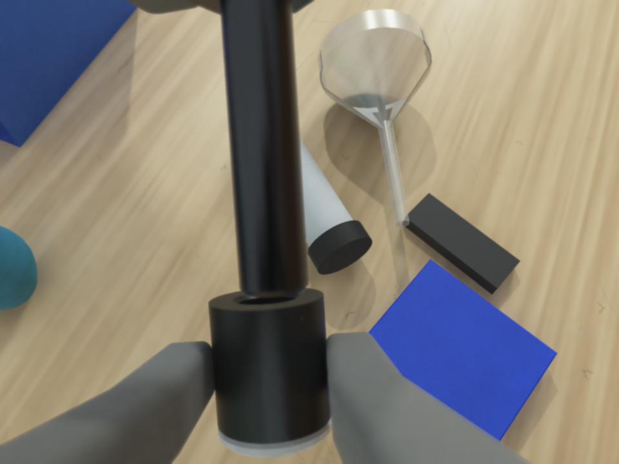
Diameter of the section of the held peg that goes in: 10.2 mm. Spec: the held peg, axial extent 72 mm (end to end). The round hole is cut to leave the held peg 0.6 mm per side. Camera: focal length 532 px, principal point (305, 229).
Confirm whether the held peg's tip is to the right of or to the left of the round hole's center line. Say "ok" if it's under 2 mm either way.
ok

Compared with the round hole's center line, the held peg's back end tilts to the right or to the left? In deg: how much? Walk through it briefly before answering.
Leading end at (274, 291)
30 mm back along its center line: (261, 85)
If it were straight, that would be at (260, 85)
The difference has a component of 0.7 px to the right
At about 6.98 px/mm, that's 0.7 / 6.98 = 0.1 mm
Its back end leans asin(0.1 / 30) = 0° that way
Answer: 0 deg

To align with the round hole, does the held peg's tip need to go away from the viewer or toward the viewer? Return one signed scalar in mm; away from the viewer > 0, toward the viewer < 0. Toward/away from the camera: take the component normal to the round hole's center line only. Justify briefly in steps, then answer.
Leading end at (274, 291), round hole at (266, 297)
Gap along the axis ≈ 5.6 mm
Pushed straight in, it lands at (277, 329)
Its miss has a component of 31.6 px toward the viewer
Scale that way ≈ 1.25 px/mm
Offset = 31.6 / 1.25 = 25.3 mm
Answer: 25.3

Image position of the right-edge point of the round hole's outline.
(295, 295)

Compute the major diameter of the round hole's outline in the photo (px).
59

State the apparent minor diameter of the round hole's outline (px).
11

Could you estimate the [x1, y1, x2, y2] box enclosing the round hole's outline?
[236, 291, 295, 303]

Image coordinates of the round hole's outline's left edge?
(236, 299)

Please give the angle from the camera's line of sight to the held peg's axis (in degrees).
80

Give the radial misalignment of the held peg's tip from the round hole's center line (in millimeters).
25.4
